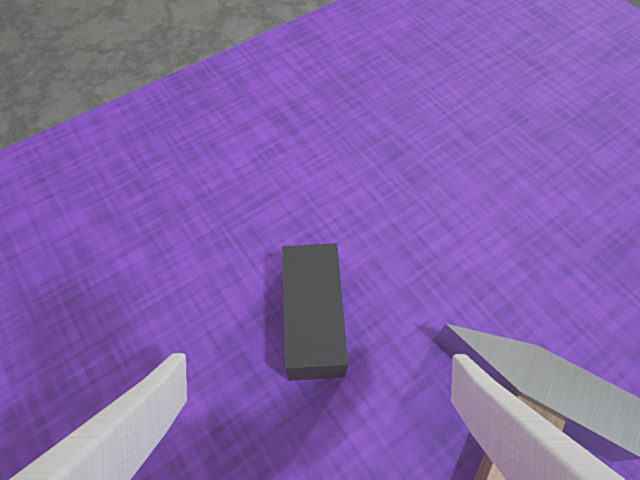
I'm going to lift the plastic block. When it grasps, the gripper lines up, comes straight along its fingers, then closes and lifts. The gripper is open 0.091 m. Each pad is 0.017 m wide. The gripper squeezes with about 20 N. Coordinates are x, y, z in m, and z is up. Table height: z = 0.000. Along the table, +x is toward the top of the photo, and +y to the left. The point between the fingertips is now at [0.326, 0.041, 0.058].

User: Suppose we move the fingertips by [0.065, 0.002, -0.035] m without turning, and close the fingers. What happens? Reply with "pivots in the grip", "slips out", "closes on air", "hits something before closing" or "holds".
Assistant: holds

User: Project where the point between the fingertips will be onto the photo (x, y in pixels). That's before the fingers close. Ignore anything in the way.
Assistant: [314, 254]
